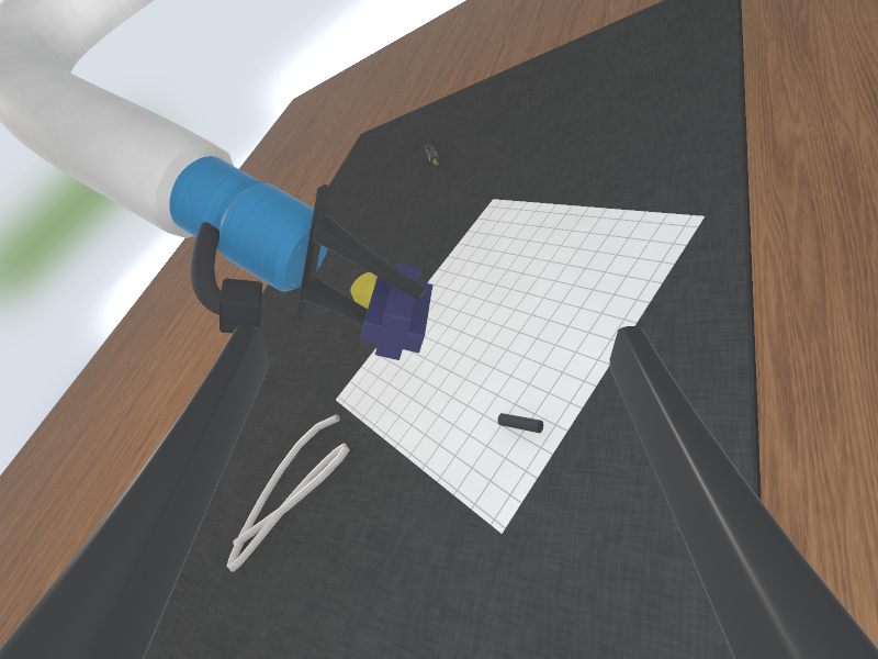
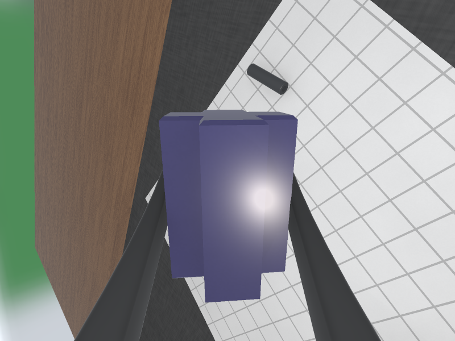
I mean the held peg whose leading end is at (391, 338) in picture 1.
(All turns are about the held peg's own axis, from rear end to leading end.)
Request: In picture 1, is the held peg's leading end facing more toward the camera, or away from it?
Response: toward

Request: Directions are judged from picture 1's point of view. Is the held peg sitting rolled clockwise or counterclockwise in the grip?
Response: counterclockwise
